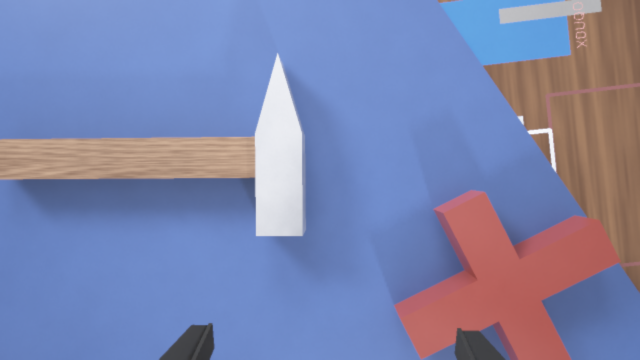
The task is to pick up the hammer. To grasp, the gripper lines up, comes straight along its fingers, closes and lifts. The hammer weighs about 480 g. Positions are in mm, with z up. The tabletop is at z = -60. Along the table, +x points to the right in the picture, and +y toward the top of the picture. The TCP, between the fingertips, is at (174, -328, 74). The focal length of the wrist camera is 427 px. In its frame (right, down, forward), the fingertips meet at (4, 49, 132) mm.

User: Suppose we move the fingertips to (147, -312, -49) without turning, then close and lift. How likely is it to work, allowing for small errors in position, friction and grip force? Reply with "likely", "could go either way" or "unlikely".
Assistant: could go either way

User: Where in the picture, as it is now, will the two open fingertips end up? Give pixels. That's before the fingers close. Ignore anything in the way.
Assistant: (226, 230) and (350, 232)

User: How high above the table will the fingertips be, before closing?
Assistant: 11 mm

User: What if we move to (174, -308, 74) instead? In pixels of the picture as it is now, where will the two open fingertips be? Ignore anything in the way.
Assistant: (212, 271) and (455, 275)

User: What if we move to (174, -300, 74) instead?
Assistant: (213, 246) and (456, 249)
